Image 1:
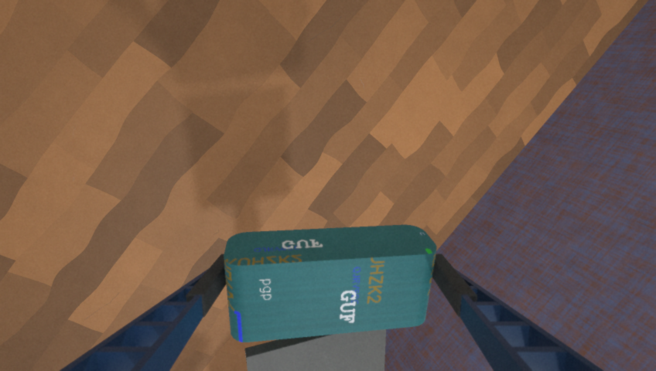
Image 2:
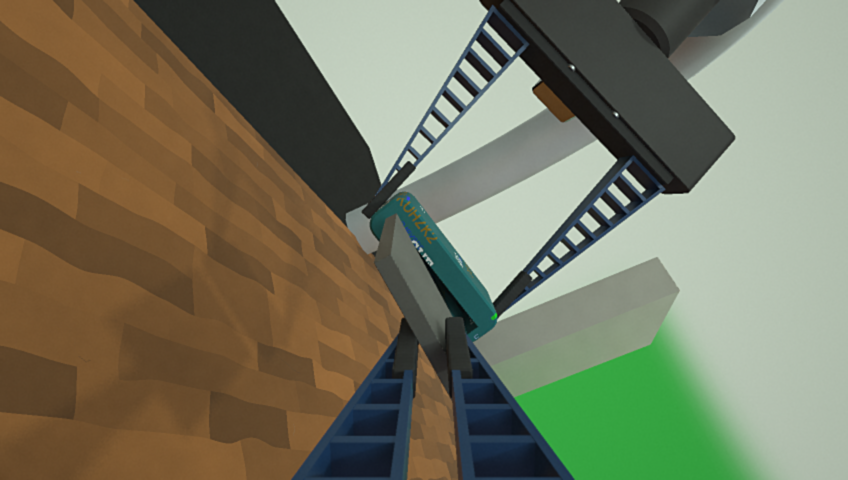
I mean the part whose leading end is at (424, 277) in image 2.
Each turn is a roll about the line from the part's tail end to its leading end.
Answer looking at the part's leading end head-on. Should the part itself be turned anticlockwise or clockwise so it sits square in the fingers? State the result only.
anticlockwise
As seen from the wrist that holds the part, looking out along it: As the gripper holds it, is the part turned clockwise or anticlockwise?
anticlockwise
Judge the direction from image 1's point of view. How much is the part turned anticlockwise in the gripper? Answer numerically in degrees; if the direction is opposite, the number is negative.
-27
